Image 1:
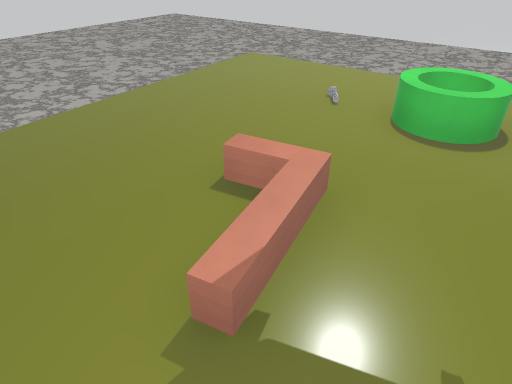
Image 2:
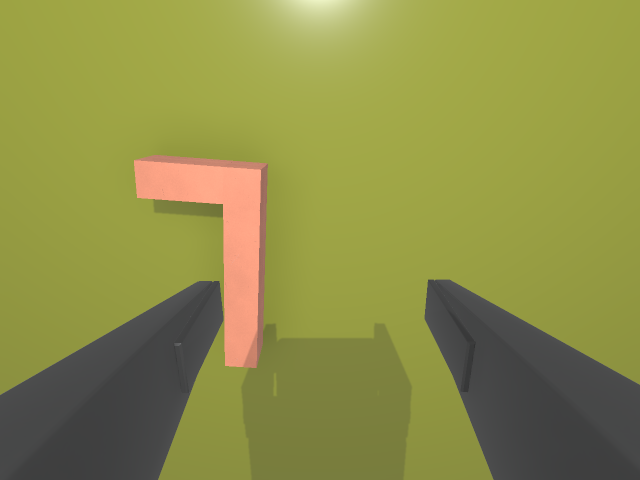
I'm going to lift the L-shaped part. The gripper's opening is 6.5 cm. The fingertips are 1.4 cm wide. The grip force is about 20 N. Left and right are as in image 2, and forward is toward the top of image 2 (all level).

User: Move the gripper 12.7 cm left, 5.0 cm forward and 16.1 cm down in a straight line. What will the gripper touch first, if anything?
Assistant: Nothing
